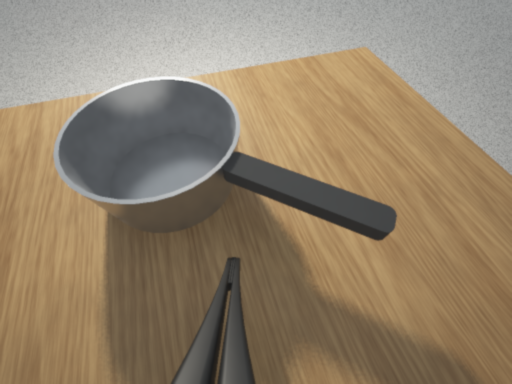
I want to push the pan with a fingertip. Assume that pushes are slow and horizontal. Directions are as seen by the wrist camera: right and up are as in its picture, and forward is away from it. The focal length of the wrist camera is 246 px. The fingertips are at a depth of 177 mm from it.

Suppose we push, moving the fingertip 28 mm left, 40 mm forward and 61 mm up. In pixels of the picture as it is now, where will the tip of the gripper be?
(206, 179)

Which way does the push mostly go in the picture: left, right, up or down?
up

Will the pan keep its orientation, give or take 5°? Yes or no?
No
